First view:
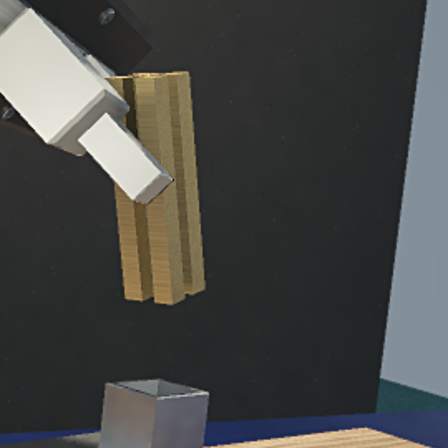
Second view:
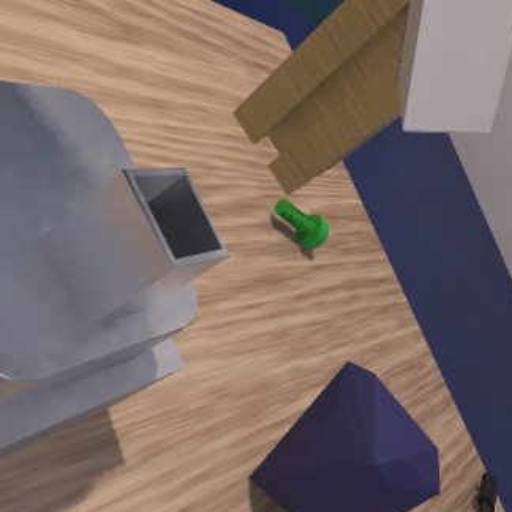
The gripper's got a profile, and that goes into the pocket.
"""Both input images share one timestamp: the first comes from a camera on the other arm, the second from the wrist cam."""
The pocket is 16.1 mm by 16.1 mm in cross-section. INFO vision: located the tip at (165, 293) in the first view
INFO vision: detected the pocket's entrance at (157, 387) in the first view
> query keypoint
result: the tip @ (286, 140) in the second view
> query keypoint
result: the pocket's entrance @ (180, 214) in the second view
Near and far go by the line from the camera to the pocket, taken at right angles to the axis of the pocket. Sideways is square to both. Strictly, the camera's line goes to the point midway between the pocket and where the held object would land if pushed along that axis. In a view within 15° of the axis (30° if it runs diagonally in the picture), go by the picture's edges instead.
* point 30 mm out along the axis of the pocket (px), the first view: (169, 275)
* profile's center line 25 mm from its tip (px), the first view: (157, 200)
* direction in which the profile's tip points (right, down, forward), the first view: [0.05, 0.96, 0.27]
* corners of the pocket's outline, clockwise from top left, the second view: (133, 176), (184, 174), (222, 248), (175, 259)
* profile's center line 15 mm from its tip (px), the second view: (353, 82)
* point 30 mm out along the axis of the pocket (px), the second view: (311, 118)
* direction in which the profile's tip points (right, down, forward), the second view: [-0.57, 0.27, 0.78]
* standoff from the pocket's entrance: 25.3 mm
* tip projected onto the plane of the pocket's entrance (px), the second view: (176, 220)
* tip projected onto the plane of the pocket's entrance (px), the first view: (155, 388)
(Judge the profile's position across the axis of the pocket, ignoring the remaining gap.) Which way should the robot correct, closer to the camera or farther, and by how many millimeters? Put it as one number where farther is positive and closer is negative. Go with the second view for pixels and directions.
+2.0 mm
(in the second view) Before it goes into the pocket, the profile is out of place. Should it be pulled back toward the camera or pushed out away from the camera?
Pushed out
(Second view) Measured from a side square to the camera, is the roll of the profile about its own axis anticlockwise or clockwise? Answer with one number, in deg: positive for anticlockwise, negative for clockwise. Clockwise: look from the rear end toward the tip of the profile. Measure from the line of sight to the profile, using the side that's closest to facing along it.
-7
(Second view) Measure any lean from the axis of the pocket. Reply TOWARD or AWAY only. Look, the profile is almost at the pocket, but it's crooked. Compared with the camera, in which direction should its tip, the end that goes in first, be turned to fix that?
TOWARD
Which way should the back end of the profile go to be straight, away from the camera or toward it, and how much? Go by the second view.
Away from the camera, 14 degrees.
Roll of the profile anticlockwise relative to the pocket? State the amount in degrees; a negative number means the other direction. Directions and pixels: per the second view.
10
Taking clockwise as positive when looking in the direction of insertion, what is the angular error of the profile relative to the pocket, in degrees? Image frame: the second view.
-10°
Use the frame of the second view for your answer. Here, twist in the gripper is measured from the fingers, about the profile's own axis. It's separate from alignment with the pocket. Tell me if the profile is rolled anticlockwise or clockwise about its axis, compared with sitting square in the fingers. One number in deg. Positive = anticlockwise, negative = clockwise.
-25
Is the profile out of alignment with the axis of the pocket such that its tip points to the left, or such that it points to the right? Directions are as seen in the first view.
right
